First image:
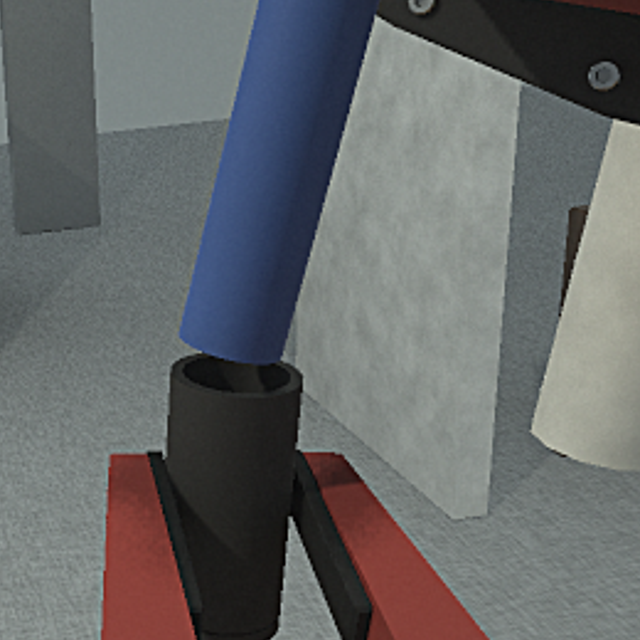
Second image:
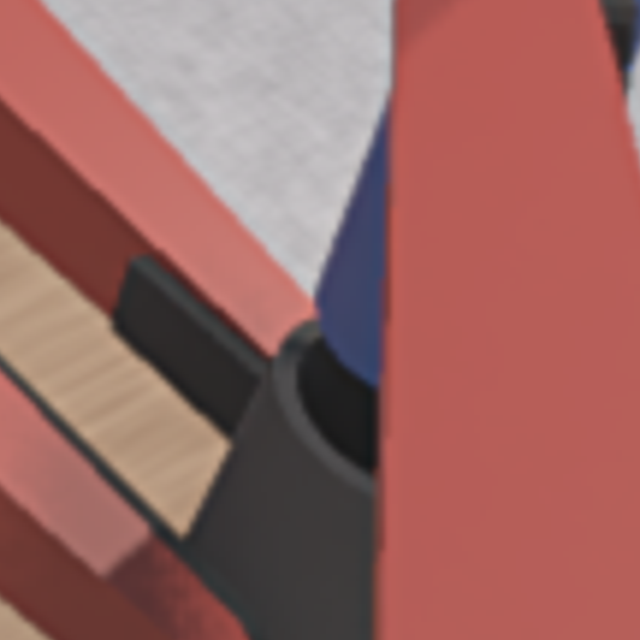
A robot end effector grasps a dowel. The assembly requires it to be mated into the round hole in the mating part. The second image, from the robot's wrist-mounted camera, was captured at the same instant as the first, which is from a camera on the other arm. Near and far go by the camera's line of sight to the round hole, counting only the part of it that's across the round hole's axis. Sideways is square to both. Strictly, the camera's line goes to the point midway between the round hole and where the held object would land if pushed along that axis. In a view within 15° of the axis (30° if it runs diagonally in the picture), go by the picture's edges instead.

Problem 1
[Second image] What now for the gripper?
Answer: Tilt the dowel's rear end 4° right and 9° away from the camera, pivoting on its tip. Move the dowel 0.002 m right and 0.003 m toward the camera. Then push it straight in.

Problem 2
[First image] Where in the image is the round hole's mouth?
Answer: (236, 373)

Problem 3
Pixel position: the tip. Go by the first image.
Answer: (229, 344)

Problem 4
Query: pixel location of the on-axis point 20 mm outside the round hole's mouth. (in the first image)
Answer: (248, 216)

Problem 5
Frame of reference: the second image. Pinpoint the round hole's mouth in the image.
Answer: (393, 409)

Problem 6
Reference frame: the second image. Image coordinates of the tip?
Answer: (411, 319)

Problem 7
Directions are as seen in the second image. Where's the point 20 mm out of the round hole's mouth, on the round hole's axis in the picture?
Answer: (516, 174)

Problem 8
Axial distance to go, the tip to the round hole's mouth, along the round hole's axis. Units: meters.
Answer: 0.005 m

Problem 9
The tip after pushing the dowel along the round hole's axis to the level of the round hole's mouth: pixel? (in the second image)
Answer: (383, 372)

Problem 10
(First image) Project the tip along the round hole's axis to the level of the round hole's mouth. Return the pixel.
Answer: (227, 381)

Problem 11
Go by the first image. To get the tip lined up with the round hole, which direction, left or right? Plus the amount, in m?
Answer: Right, 0.001 m

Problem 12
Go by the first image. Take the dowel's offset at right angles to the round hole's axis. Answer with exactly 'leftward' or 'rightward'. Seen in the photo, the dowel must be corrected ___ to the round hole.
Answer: rightward
